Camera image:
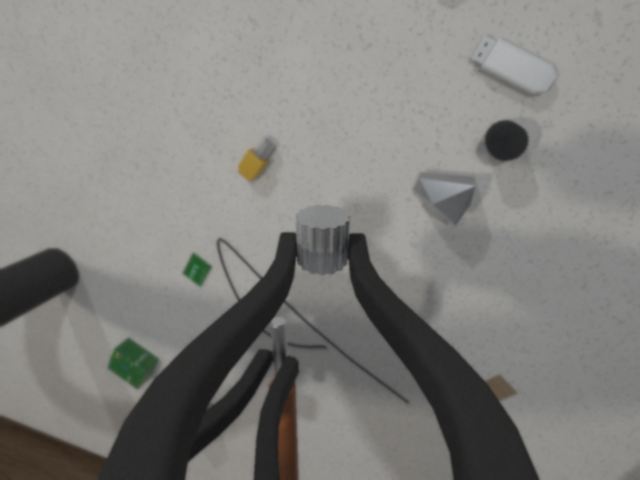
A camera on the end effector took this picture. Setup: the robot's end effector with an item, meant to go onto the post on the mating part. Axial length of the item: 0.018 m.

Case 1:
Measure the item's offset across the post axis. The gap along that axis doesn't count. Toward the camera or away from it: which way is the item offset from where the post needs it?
Toward
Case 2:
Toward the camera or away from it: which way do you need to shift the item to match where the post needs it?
Away
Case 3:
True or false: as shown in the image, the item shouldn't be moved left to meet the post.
False
